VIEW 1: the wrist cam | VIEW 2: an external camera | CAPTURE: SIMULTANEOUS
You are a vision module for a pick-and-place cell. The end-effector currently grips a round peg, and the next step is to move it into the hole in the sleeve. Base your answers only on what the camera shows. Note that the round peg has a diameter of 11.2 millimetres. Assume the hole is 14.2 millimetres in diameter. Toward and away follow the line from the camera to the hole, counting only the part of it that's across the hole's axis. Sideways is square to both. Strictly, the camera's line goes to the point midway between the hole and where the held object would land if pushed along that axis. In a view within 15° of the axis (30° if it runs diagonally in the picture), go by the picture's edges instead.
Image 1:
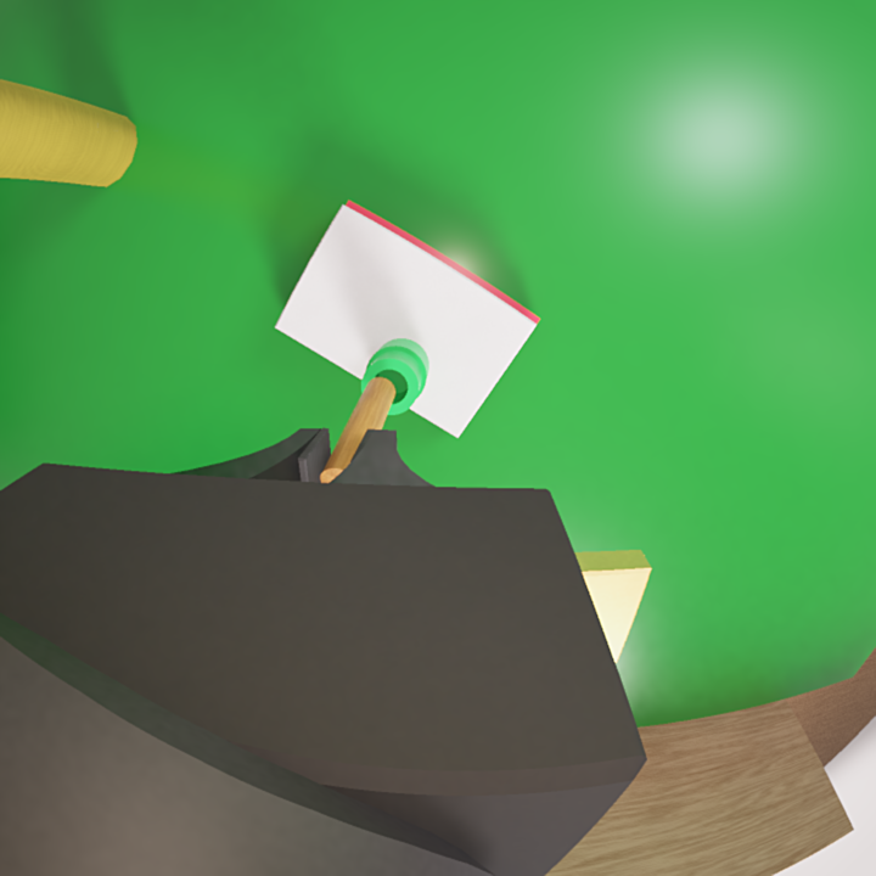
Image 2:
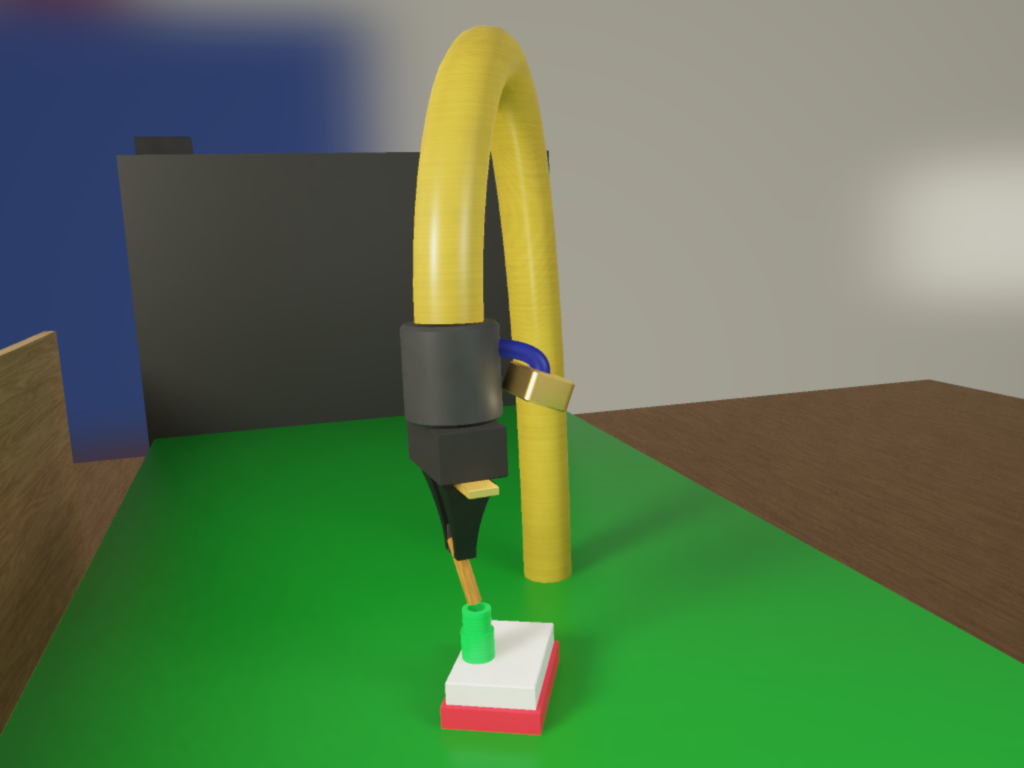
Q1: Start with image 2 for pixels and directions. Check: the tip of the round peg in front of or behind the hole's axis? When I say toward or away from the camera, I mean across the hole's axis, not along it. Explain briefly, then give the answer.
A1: Image 2: tip at (474, 601), hole at (476, 607)
Image 1: tip at (380, 390), hole at (389, 387)
Let g be the gap along the axis, d the offset away from image 2's camera, and s the offset to the right in image 2
s ≈ -1.2 mm
In image 2 it looks 4.9 mm out along the axis: 0.91 g + 0.42 d = 4.9
In image 1 it looks -2.4 mm across the axis (right is positive): -0.98 d - 0.19 s = -2.4
Solving: g = 4.1 mm, d = 2.7 mm
=> behind
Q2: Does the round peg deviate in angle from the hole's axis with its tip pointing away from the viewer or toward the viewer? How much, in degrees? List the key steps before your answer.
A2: Tip at (474, 601)
30 mm back along its center line: (463, 566)
If it were straight, that would be at (472, 565)
The difference has a component of 0.0 px toward the viewer
At about 0.49 px/mm, that's 0.0 / 0.49 = 0.0 mm
Its rear end leans asin(0.0 / 30) = 0° that way
=> 0°
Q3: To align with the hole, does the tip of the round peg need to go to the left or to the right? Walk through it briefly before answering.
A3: Tip at (474, 601), hole at (476, 607)
Gap along the axis ≈ 4.2 mm
Pushed straight in, it lands at (474, 606)
Its miss has a component of 1.5 px to the left
Scale that way ≈ 1.28 px/mm
Offset = 1.5 / 1.28 = 1.2 mm
=> right
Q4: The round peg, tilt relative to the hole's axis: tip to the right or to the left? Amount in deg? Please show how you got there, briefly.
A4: Tip at (474, 601)
30 mm back along its center line: (463, 566)
If it were straight, that would be at (472, 565)
The difference has a component of 9.4 px to the left
At about 1.29 px/mm, that's 9.4 / 1.29 = 7.3 mm
Its rear end leans asin(7.3 / 30) = 14° that way, so its tip points to the right
=> right, 14°
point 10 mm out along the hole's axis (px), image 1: (386, 394)
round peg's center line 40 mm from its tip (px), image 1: (352, 453)
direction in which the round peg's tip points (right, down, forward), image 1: [0.11, -0.57, 0.82]
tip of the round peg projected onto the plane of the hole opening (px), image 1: (382, 387)
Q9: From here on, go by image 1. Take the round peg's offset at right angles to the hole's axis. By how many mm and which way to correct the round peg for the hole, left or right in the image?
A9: 2.3 mm right
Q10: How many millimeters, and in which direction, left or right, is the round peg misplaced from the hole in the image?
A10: 2.3 mm, left
